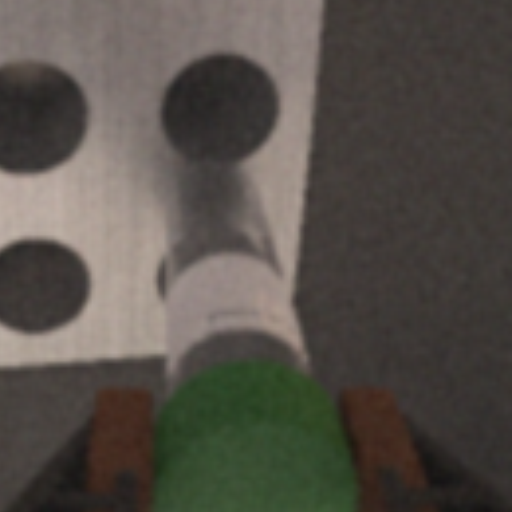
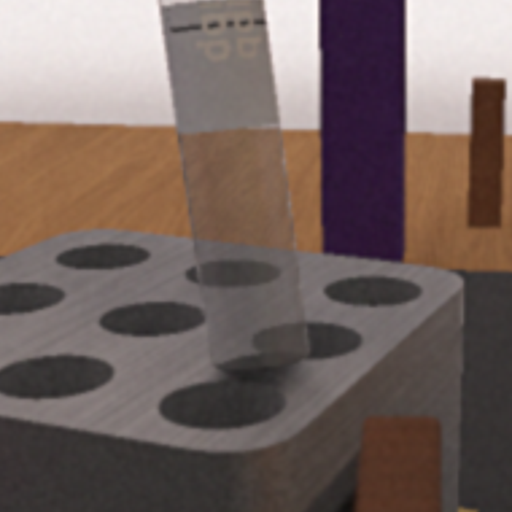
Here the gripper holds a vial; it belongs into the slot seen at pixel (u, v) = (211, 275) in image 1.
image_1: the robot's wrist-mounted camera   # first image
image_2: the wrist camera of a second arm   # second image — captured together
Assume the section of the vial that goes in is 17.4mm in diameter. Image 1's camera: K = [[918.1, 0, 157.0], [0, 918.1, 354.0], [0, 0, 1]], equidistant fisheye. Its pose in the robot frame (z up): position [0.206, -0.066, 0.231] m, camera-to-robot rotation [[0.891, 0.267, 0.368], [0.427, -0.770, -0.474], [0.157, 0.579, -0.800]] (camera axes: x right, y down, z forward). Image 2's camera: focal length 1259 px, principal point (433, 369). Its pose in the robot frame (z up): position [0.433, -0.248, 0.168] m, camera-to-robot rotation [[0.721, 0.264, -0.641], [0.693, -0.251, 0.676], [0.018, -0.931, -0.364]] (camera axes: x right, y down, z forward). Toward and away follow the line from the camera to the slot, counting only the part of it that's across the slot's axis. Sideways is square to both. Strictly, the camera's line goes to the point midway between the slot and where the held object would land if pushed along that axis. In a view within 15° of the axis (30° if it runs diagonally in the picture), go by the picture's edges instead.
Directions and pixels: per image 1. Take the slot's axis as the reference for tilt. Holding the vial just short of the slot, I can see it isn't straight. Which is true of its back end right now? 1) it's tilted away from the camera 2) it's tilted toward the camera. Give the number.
2
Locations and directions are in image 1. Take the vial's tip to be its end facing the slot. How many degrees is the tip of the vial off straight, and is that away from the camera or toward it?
8°, away from the camera
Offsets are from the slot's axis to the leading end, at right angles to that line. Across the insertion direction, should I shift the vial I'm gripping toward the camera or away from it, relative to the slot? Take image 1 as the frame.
I should shift it away from the camera.
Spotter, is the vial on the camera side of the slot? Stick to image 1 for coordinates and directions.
Yes
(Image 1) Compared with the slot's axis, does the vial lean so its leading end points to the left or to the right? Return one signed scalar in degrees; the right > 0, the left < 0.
+6
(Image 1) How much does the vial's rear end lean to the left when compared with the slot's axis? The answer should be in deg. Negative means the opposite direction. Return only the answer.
+6
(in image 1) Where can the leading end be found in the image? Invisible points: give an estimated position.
(212, 204)
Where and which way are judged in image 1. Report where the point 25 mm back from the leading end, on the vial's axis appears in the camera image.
(221, 262)
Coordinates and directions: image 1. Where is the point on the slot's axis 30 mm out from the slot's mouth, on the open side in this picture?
(248, 369)
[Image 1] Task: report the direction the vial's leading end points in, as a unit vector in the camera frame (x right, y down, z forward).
[0.00, -0.51, 0.86]
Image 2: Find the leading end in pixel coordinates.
(261, 362)
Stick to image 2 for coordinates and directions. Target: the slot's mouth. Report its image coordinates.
(222, 403)
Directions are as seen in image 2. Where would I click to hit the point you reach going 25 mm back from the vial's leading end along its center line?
(241, 222)
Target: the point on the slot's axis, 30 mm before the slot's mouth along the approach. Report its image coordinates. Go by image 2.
(214, 228)
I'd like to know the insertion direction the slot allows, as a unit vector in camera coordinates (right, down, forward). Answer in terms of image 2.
[-0.02, 0.93, 0.36]
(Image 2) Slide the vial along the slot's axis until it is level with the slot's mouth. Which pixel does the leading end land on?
(261, 370)
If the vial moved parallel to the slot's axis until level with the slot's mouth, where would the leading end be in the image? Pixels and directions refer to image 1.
(210, 200)
